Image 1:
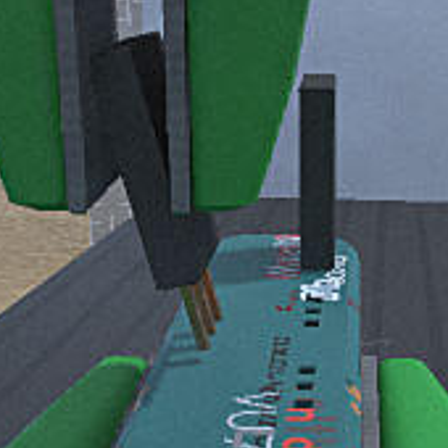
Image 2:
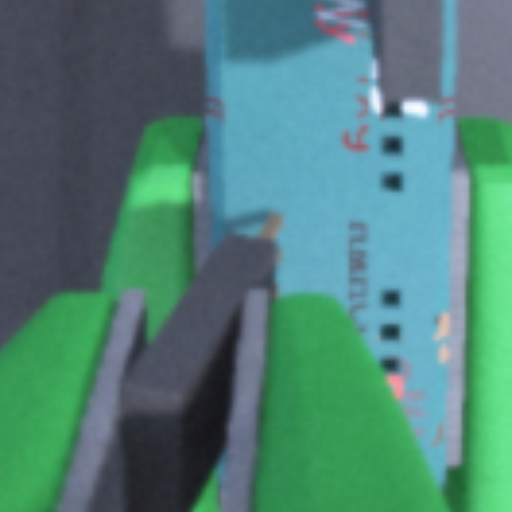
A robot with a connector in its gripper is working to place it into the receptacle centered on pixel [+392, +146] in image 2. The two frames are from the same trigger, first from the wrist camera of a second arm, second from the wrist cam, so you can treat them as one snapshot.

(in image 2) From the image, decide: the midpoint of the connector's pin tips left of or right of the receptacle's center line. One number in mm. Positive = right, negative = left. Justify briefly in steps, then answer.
Leading end at [275, 253], receptacle at [392, 146]
Gap along the axis ≈ 1.4 mm
Pushed straight in, it lands at [276, 246]
Its miss has a component of 117.0 px left
Scale that way ≈ 10.96 px/mm
Offset = 117.0 / 10.96 = 10.7 mm
=> -10.7

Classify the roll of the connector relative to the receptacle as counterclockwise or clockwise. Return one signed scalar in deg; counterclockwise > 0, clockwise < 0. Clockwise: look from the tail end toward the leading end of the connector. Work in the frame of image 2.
-3

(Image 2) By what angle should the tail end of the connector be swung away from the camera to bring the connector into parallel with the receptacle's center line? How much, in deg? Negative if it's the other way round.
-1

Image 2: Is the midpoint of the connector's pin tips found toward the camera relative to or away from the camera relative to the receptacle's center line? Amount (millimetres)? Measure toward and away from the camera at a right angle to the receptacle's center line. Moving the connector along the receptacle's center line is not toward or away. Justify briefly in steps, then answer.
Image 2: leading end at [275, 253], receptacle at [392, 146]
Image 1: leading end at [211, 333], receptacle at [312, 310]
Let g be the gap along the axis, d the offset away from image 2's camera, and s the offset to the right in image 2
s ≈ -10.7 mm
In image 2 it looks 8.3 mm out along the axis: 0.37 g + 0.92 d + 0.11 s = 8.3
In image 1 it looks -2.4 mm out along the axis: 0.92 g - 0.39 d - 0.01 s = -2.4
Solving: g = 1.4 mm, d = 9.7 mm
=> 9.7 mm away

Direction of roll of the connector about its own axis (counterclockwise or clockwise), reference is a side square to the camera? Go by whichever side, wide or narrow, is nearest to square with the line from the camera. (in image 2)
counterclockwise

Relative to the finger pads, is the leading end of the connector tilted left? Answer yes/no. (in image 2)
no

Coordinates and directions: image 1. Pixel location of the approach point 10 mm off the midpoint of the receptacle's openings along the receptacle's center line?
[312, 230]

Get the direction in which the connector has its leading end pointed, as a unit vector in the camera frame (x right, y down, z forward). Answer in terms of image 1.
[0.24, 0.94, 0.25]

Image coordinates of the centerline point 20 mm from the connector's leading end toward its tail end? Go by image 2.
[206, 368]

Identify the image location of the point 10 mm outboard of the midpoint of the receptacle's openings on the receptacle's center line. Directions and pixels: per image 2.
[397, 191]

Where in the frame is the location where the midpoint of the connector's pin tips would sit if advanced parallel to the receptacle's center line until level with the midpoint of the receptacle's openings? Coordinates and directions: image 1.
[211, 345]

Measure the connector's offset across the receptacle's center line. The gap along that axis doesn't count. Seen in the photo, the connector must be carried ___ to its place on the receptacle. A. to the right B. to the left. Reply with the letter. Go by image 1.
A

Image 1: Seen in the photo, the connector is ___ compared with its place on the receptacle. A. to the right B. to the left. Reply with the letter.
B

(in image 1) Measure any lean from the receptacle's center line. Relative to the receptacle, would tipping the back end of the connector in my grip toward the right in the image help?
Yes

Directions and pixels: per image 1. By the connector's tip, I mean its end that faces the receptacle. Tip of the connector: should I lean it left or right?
Left.
